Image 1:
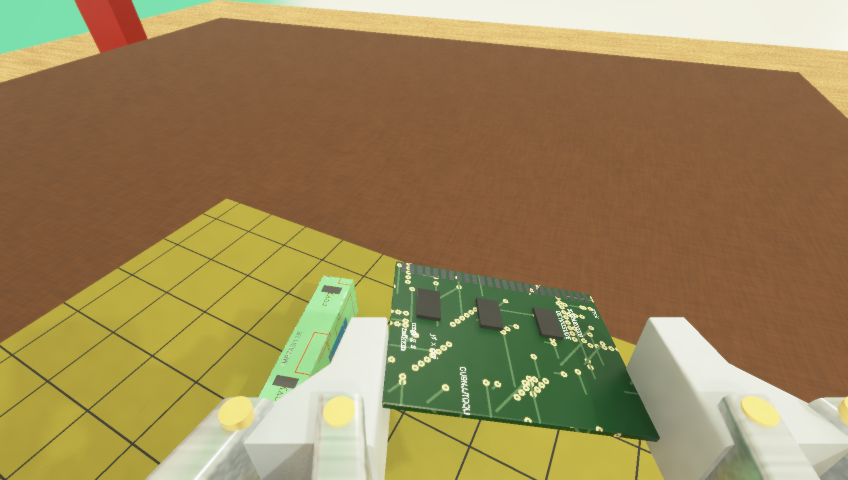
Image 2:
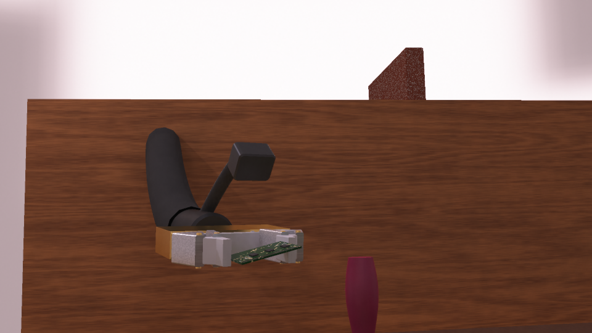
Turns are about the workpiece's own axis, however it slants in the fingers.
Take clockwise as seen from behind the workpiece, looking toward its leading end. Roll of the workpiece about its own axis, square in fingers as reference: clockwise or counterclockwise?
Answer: Clockwise

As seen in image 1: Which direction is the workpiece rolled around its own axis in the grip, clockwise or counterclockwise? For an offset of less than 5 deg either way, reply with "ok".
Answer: Clockwise
